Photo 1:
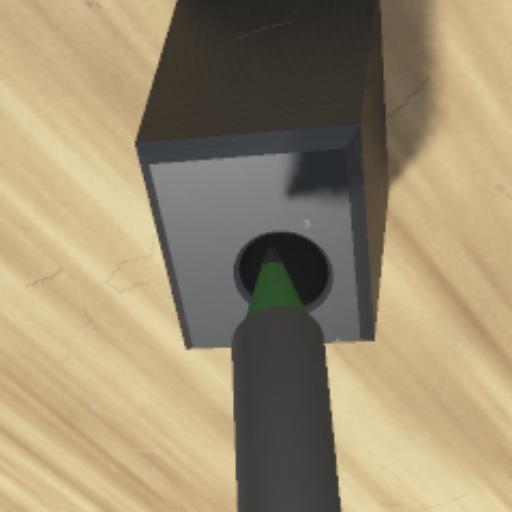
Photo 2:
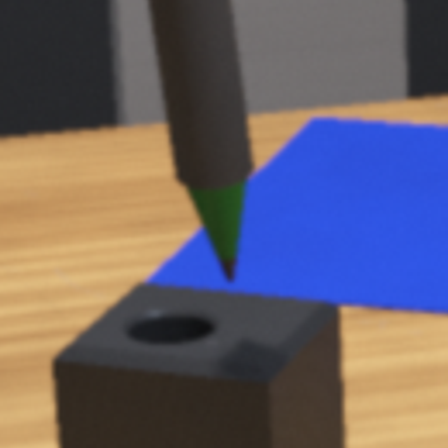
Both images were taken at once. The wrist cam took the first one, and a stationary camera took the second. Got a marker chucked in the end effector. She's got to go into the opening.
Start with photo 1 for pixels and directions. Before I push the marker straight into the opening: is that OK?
Not yet. Swing the marker's back end 9 degrees left, pivoting on its leading end. Move the marker 2.2 mm right and 10.2 mm farther from the camera. Then push it straight in.
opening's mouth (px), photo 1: (283, 276)
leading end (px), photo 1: (271, 251)
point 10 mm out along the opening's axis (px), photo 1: (275, 321)
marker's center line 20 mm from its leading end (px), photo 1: (278, 353)
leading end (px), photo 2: (230, 280)
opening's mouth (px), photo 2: (171, 326)
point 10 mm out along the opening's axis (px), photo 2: (167, 264)
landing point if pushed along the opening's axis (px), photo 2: (233, 334)
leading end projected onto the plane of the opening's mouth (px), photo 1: (278, 211)

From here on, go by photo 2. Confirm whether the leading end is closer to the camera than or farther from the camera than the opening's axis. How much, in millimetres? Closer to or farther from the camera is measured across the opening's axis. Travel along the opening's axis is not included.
4.8 mm closer

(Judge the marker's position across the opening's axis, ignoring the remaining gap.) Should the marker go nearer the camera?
No

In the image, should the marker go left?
Yes

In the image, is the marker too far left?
No
